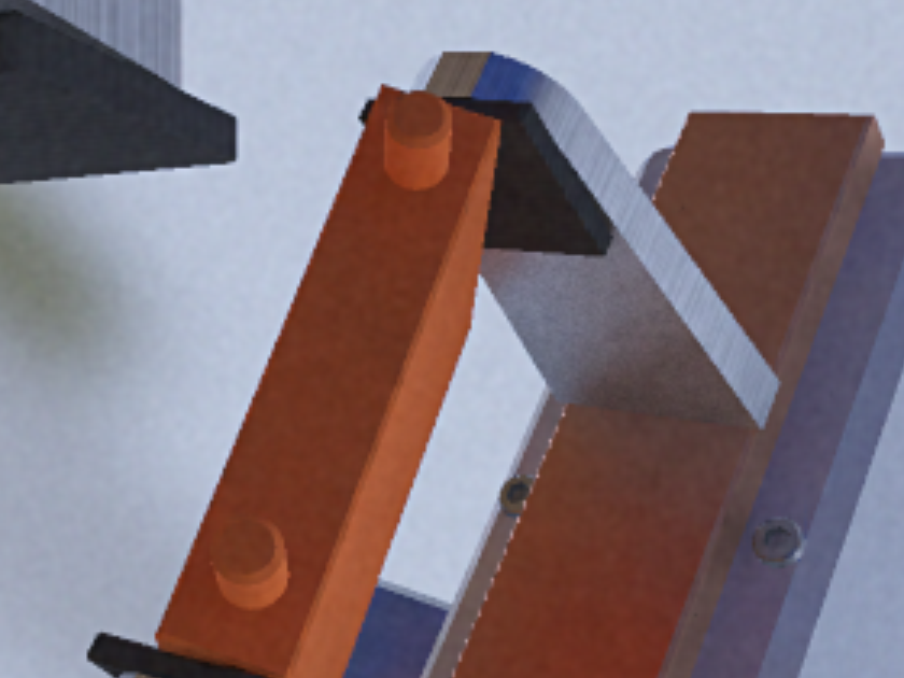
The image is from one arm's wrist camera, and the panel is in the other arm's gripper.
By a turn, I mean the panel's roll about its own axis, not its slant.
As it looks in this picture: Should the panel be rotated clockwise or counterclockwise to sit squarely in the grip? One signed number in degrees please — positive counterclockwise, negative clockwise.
-4
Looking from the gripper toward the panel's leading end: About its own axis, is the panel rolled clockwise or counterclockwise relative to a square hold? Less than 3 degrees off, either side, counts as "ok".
Clockwise
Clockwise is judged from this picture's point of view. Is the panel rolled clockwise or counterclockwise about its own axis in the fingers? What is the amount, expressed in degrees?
4 degrees counterclockwise
